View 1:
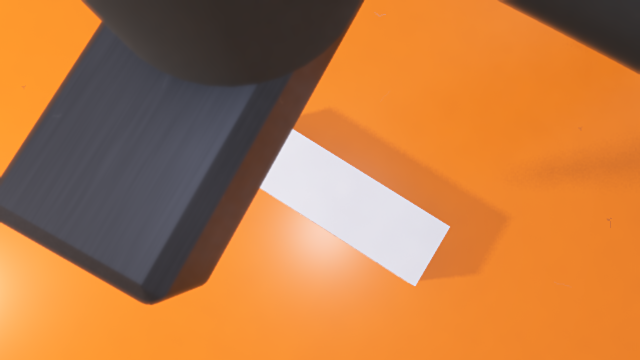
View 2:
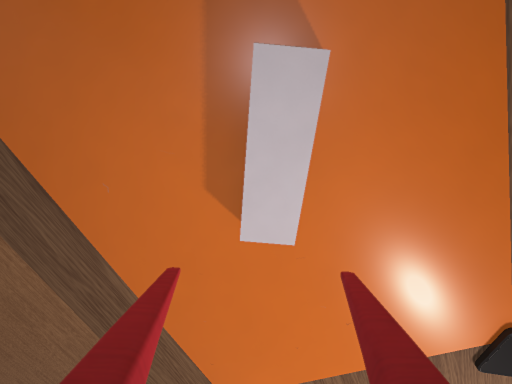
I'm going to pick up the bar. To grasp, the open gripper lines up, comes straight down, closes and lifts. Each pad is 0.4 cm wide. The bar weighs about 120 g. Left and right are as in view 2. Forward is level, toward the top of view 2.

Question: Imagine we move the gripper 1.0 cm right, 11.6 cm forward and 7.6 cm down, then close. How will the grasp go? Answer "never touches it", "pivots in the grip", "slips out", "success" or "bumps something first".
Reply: never touches it

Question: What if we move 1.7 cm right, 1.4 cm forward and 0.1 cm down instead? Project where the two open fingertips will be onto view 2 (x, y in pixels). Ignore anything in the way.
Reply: (212, 248) and (379, 252)

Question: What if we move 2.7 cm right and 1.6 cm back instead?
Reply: (233, 293) and (386, 297)

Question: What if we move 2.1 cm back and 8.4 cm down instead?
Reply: (210, 215) and (312, 217)

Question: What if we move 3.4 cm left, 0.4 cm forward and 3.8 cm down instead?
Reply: (142, 220) and (273, 223)
